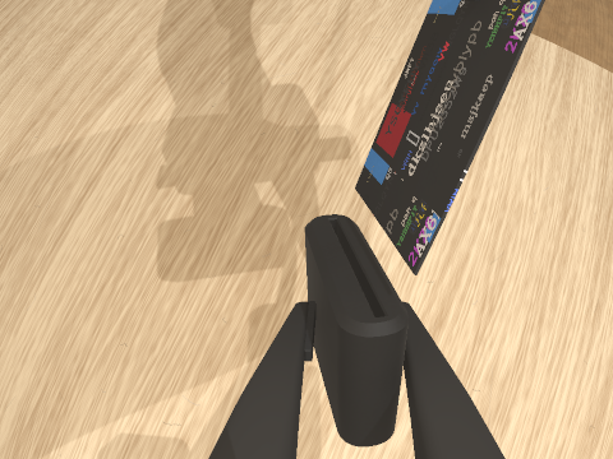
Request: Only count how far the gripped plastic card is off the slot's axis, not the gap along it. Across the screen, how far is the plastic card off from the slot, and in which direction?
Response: 7.5 mm to the right

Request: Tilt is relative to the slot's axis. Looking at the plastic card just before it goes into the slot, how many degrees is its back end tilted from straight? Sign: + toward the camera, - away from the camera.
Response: -6°

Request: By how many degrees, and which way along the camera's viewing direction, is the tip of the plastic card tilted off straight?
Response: 6° toward the camera

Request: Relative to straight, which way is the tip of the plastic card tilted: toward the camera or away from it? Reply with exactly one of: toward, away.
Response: toward

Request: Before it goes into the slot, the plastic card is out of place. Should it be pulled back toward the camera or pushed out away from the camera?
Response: Pulled back

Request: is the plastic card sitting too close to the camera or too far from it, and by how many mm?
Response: too far from the camera, 1.5 mm

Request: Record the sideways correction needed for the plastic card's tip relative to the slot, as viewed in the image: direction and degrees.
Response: Right, 20°

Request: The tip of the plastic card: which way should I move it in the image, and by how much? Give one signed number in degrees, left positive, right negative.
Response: -20°
